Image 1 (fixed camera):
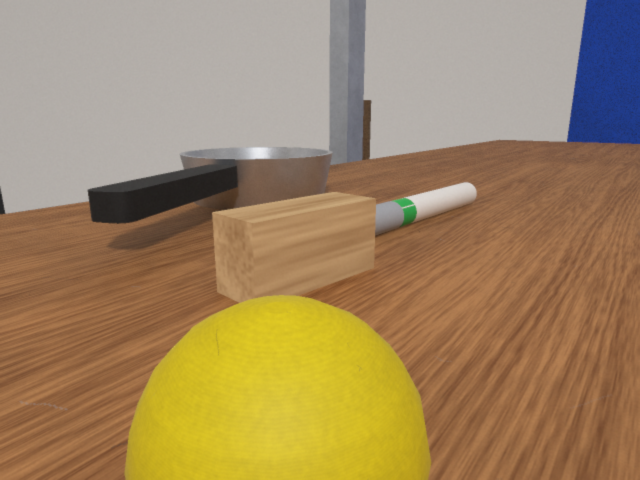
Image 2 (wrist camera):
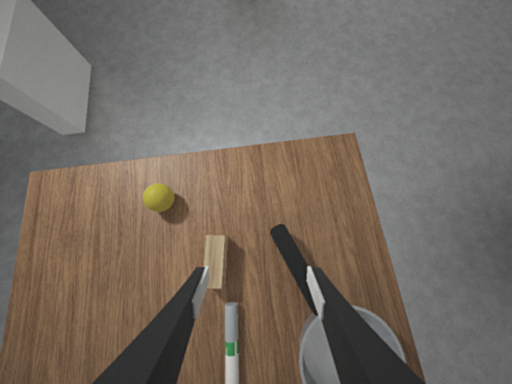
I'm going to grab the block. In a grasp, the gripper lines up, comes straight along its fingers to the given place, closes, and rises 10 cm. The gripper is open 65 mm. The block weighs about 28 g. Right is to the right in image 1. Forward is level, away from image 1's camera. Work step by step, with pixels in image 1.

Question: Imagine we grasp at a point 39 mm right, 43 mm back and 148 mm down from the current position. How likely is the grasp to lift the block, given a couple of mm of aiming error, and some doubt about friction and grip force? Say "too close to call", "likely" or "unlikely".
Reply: Open fingertips: [243, 250] and [359, 288]
Their height above the table: 7 mm
Way in: clear.
The fingers overlap it by 30 mm from their tips.
Width at the pads: 23 mm
Once gripped, the pads press on it head-on.
Weight: about 28 g
Center of mass: [300, 242]
The pads can hold that.
Answer: likely
